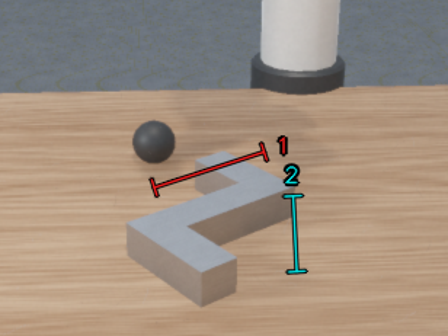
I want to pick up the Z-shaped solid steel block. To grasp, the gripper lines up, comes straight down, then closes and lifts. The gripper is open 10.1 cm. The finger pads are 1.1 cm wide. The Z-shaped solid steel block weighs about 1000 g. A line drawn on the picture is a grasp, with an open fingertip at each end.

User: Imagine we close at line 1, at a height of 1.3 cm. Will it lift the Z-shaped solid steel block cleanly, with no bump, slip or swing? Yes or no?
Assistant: No
